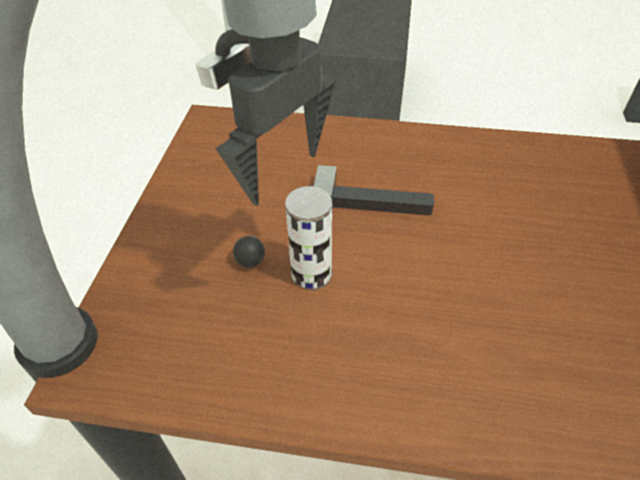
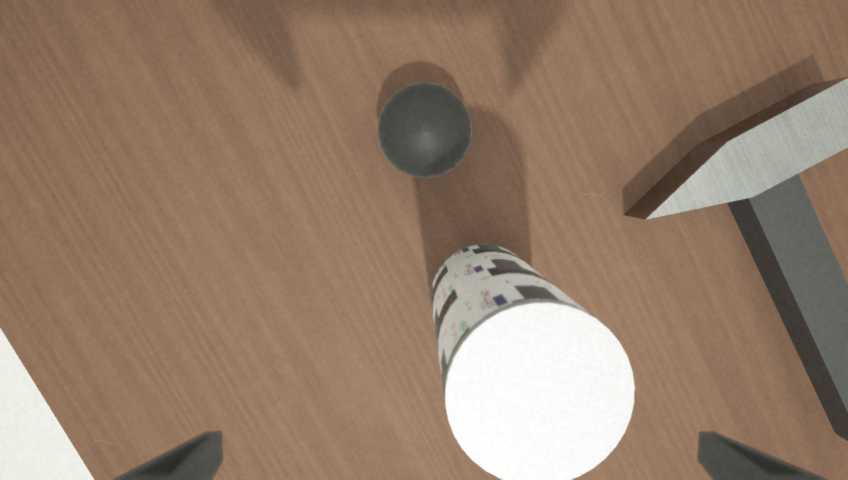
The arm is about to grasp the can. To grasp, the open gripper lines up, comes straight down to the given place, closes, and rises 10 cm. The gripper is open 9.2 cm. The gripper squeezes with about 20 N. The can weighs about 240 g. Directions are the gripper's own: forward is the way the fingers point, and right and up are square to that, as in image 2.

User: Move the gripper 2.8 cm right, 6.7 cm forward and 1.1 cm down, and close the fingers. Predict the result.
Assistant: It's held firmly, and lifts cleanly.

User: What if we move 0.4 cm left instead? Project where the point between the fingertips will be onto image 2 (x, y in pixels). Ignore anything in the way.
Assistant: (442, 445)

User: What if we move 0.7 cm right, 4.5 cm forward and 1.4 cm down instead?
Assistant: (472, 415)

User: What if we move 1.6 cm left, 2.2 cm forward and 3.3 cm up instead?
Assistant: (383, 260)
